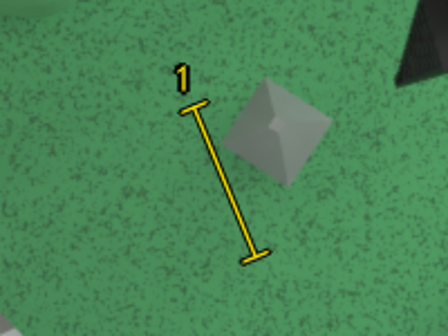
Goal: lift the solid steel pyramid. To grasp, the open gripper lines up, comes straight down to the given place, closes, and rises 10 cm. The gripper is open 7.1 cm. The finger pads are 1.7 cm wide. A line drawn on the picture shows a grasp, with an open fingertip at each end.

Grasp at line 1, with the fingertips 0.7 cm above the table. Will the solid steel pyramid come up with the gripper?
No.
